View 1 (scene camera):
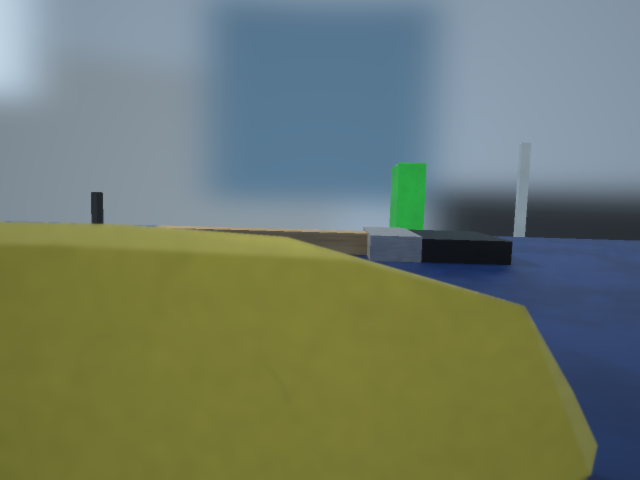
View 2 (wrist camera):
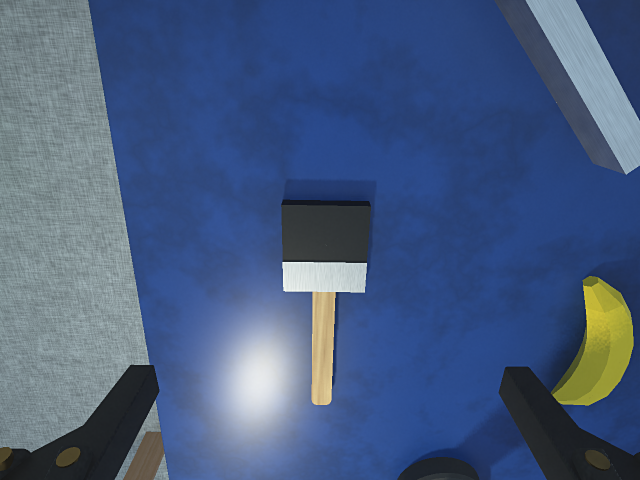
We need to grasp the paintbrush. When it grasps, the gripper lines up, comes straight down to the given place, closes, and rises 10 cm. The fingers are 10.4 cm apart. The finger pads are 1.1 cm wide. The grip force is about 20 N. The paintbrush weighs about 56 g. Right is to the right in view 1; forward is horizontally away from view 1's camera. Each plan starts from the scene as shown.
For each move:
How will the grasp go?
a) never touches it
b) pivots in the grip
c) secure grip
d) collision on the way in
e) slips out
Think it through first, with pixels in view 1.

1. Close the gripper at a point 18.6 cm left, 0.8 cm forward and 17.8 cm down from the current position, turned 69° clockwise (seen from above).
Open fingertips: (74, 242) and (259, 240)
Their height above the table: 0.3 cm
Way in: clear.
The fingers overlap it by 0.9 cm from their tips.
They meet a corner or a slope.
That's too steep for friction to hold.
Answer: e

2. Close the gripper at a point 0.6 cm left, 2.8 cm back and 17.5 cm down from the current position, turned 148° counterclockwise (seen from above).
Open fingertips: (474, 264) and (521, 245)
Their height above the table: 0.5 cm
Way in: clear.
The fingers overlap it by 0.7 cm from their tips.
They meet a corner or a slope.
That's too steep for friction to hold.
Answer: e
